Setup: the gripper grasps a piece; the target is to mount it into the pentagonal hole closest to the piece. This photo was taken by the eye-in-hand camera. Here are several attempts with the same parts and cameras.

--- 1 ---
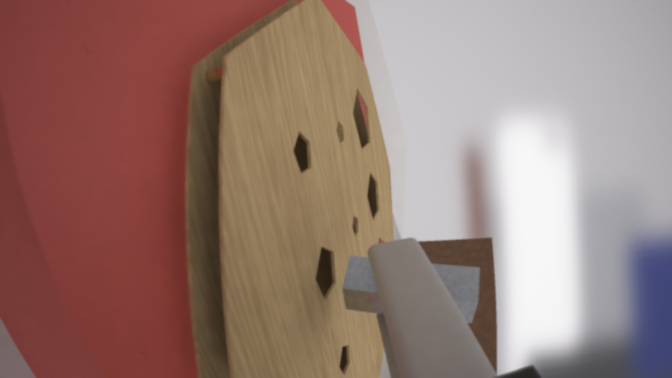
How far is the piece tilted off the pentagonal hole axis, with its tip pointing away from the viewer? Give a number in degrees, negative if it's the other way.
-4.6
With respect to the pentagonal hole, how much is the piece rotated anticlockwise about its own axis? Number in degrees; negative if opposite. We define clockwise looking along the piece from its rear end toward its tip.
0.0
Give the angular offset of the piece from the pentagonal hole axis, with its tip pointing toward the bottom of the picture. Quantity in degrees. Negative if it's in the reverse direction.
-6.7
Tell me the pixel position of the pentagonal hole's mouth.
[326, 272]
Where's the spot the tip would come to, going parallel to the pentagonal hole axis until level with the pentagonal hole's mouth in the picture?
[322, 280]

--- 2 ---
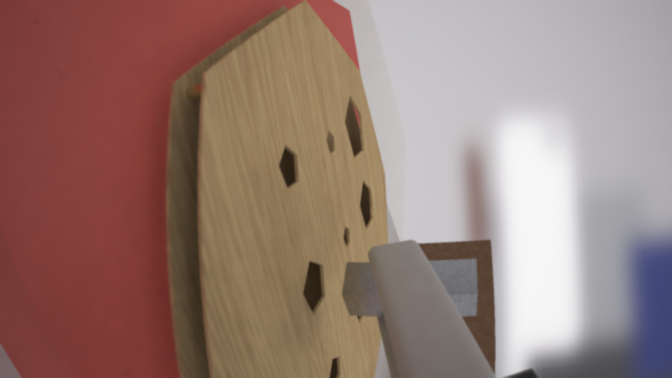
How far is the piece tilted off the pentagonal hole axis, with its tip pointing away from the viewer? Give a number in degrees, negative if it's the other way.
0.0
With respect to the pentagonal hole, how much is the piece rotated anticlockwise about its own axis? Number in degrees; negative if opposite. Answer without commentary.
0.0
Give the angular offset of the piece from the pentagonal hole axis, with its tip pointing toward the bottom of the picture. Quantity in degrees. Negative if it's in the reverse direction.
0.0
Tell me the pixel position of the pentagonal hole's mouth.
[315, 286]
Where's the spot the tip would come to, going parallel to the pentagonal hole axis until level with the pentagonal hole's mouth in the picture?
[315, 286]
